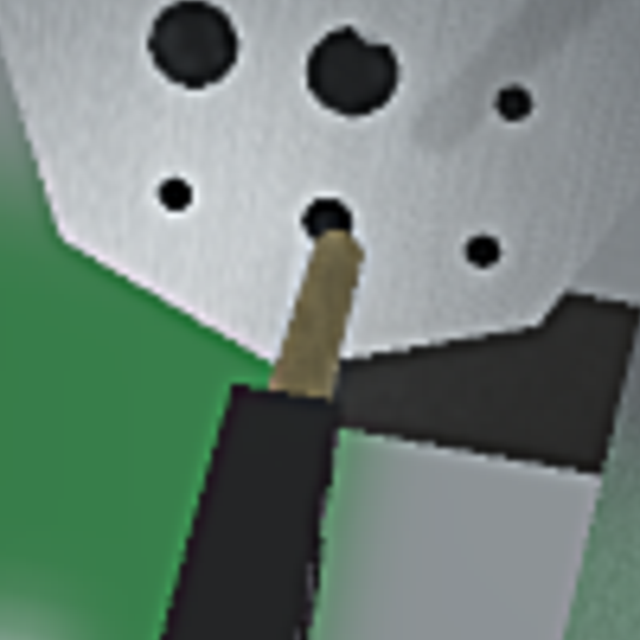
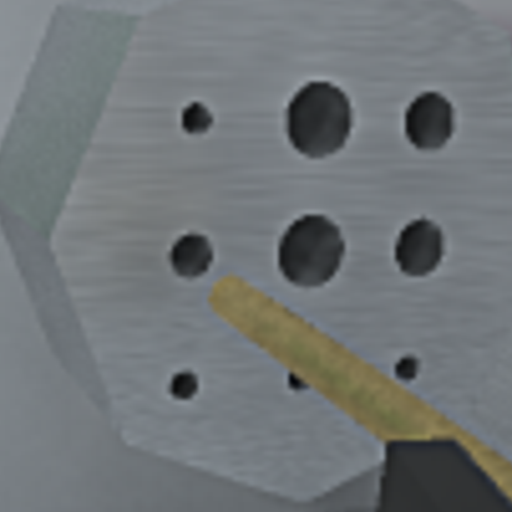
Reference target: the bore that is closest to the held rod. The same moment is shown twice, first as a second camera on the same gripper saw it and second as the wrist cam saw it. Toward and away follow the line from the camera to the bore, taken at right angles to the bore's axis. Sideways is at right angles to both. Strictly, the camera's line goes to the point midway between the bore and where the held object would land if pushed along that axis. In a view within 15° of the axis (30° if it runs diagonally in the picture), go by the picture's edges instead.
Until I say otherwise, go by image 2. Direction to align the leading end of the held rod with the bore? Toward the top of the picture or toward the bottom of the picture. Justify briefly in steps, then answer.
Tip at [229, 296], bore at [191, 255]
Gap along the axis ≈ 12.9 mm
Pushed straight in, it lands at [197, 275]
Its miss has a component of 19.5 px toward the bottom of the picture
Scale that way ≈ 6.17 px/mm
Offset = 19.5 / 6.17 = 3.2 mm
=> up

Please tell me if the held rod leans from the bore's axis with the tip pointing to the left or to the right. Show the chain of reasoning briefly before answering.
Tip at [229, 296]
50 mm back along its center line: [411, 427]
If it were straight, that would be at [397, 415]
The difference has a component of 16.2 px to the right
At about 7.33 px/mm, that's 16.2 / 7.33 = 2.2 mm
Its rear end leans asin(2.2 / 50) = 3° that way, so its tip points to the left
=> left
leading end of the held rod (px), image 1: [337, 255]
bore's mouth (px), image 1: [327, 222]
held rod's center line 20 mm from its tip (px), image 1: [320, 317]
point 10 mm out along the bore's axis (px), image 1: [315, 250]
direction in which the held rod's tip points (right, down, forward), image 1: [-0.08, -0.47, 0.88]
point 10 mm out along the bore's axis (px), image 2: [215, 271]
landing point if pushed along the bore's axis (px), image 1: [351, 217]

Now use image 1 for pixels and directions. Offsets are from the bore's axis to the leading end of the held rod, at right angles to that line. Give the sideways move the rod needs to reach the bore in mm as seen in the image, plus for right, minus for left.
-2.9 mm

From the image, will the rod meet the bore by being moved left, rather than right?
Yes
